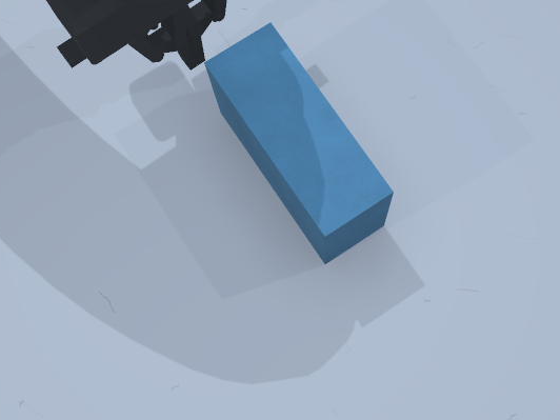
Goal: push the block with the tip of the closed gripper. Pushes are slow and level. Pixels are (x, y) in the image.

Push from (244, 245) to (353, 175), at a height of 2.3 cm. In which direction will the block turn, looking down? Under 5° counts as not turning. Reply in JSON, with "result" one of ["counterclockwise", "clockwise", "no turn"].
{"result": "counterclockwise"}
